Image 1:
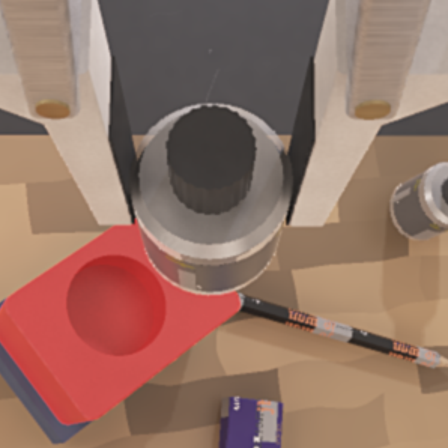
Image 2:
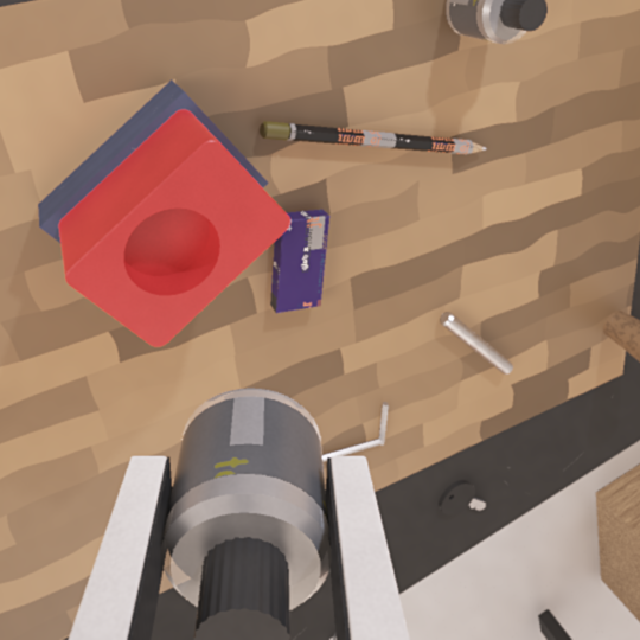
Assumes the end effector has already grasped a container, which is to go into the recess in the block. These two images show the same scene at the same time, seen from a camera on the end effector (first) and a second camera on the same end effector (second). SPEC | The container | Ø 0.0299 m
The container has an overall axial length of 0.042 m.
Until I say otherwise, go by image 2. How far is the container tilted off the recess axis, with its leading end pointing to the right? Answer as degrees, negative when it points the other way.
+19

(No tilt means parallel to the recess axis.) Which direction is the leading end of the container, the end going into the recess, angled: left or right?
right

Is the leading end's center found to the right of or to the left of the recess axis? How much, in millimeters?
left, 1.9 mm

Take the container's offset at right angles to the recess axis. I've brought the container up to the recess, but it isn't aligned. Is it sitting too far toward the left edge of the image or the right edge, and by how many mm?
The left edge, 1.9 mm

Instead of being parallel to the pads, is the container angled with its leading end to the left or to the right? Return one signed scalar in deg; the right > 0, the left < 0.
0

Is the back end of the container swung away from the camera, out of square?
No
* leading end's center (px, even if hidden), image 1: (210,230)
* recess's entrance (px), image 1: (117,305)
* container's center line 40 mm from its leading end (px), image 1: (211,153)
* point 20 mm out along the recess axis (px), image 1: (133,292)
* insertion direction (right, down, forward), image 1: [-0.34, 0.12, 0.93]
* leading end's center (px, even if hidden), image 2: (252,438)
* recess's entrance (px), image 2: (173,253)
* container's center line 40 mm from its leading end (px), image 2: (243,625)
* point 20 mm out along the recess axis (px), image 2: (186,281)
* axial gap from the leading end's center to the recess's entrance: 88.9 mm
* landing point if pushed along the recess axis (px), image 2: (167,254)
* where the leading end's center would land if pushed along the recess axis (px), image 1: (111,304)
